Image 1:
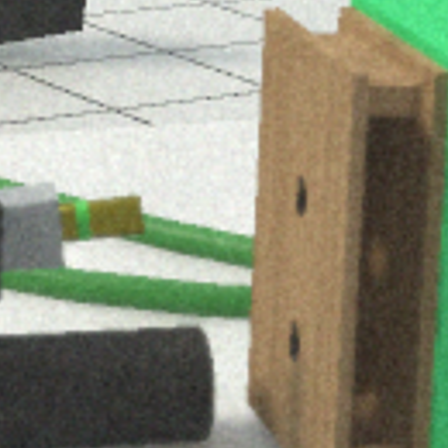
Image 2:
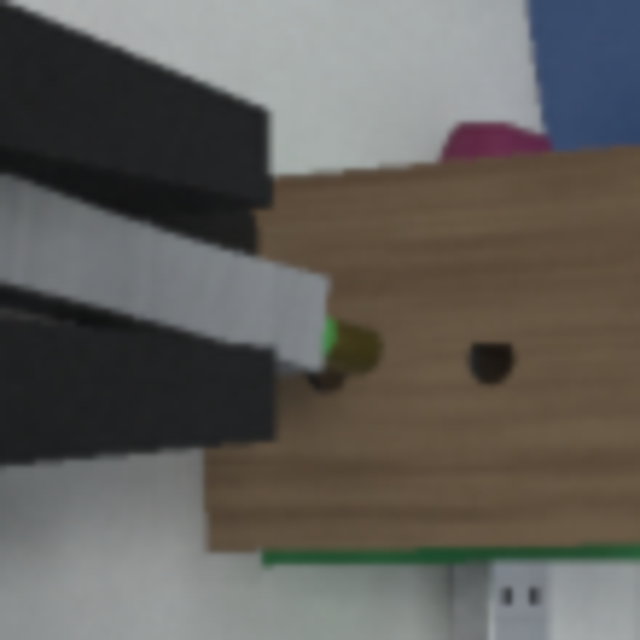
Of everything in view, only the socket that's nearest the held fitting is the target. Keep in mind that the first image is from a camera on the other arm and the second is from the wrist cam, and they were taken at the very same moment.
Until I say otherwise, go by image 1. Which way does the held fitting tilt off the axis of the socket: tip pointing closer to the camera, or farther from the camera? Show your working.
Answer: If it were straight, the held fitting would be seen about 77° from end-on
It's seen about 87° from end-on
Its rear end leans 87 - 77 = 10° farther from the camera, so its tip points closer to the camera
Answer: closer
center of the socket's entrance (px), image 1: (300, 196)
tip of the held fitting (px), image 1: (142, 214)
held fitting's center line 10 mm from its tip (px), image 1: (42, 225)
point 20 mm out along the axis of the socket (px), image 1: (109, 201)
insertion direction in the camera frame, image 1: [0.97, -0.01, 0.26]
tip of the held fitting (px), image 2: (362, 349)
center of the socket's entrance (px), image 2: (491, 359)
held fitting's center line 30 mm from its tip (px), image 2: (54, 259)
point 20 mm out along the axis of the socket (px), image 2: (352, 345)
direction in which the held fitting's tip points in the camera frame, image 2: [0.50, 0.15, 0.85]
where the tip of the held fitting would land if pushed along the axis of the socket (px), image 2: (476, 360)
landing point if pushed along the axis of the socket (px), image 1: (300, 209)
